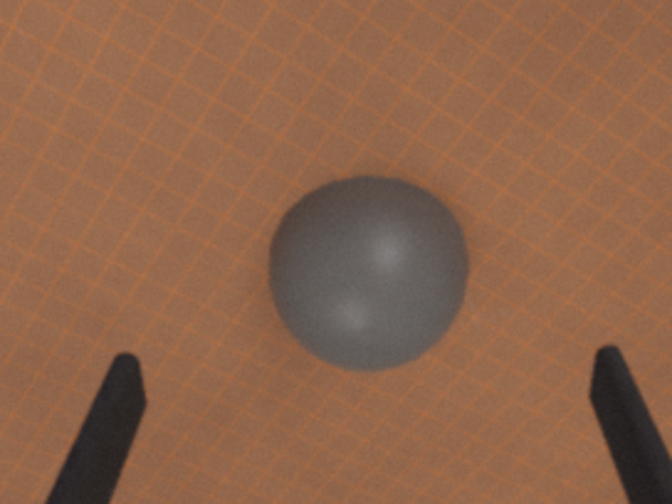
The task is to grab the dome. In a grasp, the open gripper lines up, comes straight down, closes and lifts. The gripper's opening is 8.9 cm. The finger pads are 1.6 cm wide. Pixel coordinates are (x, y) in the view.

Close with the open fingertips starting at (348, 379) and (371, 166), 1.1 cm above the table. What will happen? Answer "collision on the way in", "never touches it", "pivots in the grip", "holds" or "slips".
holds
